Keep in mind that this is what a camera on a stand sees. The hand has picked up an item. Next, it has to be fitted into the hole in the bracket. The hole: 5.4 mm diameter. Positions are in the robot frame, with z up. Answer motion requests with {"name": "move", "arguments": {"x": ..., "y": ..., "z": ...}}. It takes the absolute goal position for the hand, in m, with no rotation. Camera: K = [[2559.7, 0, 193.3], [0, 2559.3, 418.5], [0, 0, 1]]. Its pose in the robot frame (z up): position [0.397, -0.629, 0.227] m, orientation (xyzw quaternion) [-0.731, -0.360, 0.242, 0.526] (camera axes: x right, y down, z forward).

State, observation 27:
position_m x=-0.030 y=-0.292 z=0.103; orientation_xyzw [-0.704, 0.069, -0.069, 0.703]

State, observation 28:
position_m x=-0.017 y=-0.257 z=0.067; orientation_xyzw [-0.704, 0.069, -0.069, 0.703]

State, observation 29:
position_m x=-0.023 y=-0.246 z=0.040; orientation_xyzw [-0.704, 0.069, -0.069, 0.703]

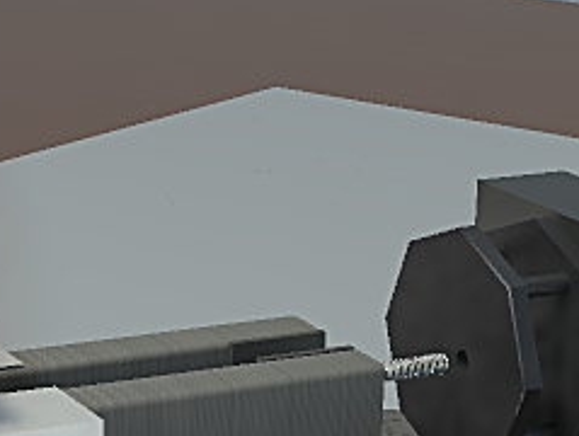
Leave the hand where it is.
{"name": "move", "arguments": {"x": -0.023, "y": -0.246, "z": 0.040}}

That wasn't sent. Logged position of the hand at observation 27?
x=-0.030 y=-0.292 z=0.103

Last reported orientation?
[-0.704, 0.069, -0.069, 0.703]

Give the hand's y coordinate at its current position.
-0.246 m

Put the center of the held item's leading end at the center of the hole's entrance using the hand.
{"name": "move", "arguments": {"x": -0.022, "y": -0.241, "z": 0.040}}
